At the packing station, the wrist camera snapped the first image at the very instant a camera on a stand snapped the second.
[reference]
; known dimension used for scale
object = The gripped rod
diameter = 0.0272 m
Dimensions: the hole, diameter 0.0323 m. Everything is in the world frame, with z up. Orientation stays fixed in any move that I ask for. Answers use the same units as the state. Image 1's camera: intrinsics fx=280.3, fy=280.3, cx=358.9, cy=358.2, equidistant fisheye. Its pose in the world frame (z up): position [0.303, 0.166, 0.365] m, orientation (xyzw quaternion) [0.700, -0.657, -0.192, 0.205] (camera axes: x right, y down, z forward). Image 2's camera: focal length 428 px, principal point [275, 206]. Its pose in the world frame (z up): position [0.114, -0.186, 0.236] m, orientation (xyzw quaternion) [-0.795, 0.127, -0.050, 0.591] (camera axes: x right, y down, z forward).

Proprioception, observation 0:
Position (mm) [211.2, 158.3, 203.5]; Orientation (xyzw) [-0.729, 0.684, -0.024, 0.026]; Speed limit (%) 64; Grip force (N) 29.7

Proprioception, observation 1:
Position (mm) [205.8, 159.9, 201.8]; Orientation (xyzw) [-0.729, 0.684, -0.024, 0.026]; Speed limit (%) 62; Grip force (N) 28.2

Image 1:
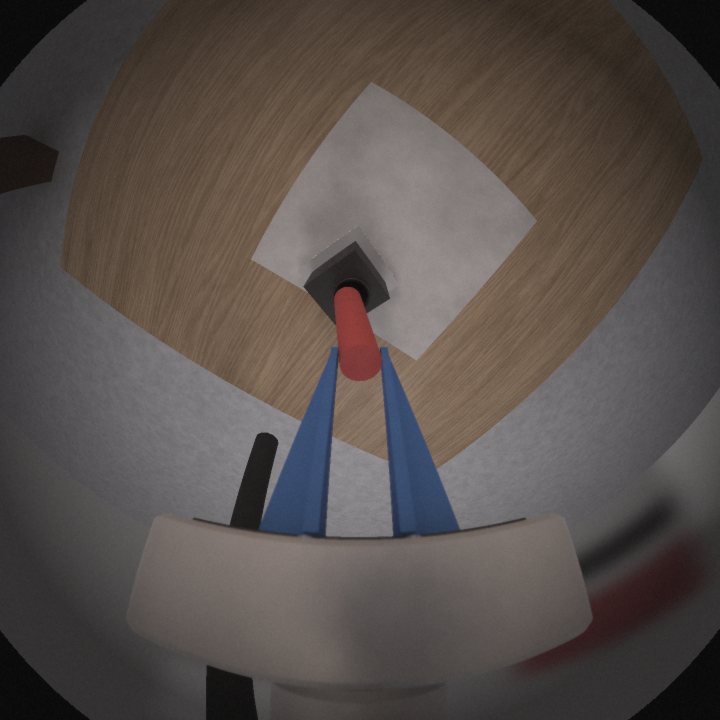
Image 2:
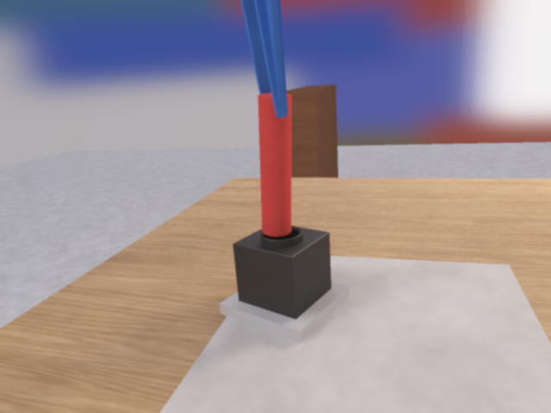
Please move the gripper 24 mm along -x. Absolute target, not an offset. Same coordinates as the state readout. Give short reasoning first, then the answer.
Now at [205.8, 159.9, 201.8]
Move by [-24.0, 0.0, 0.0]
x: 205.8 - 24.0 = 181.8
y: 159.9 + 0.0 = 159.9
z: 201.8 + 0.0 = 201.8
So: [181.8, 159.9, 201.8]
